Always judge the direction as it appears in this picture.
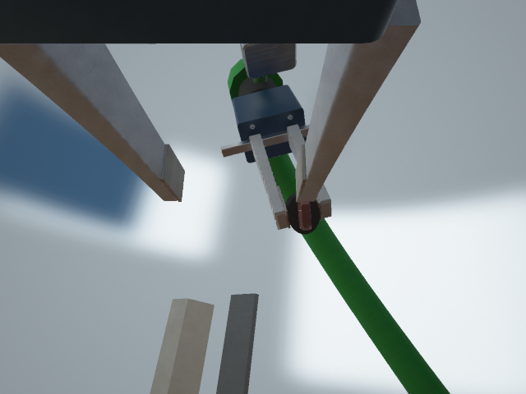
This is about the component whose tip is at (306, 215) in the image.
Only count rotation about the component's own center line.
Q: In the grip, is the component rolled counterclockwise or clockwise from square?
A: clockwise
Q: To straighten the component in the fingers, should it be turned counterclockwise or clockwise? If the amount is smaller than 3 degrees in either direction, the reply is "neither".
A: counterclockwise
